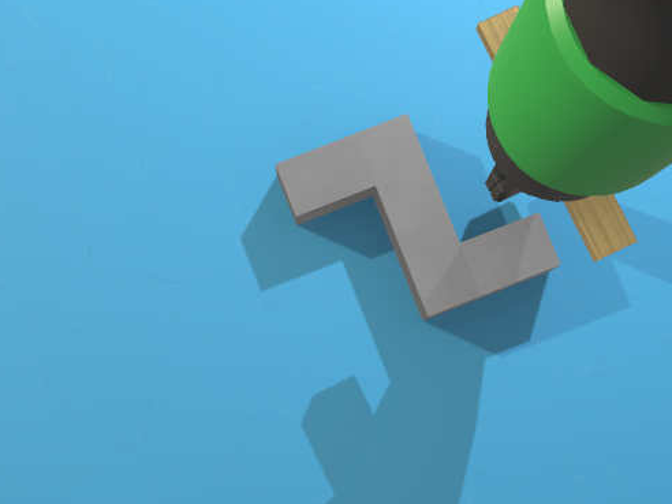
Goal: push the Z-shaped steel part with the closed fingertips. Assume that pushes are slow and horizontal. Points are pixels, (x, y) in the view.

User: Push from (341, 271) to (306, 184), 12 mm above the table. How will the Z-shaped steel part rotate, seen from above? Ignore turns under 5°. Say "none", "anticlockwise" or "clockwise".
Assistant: clockwise
